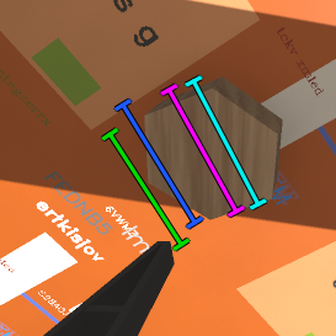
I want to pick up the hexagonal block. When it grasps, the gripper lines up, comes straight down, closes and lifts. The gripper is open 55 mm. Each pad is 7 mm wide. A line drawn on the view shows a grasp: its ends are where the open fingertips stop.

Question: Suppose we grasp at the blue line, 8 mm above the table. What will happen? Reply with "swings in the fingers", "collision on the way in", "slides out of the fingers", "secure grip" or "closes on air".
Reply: slides out of the fingers
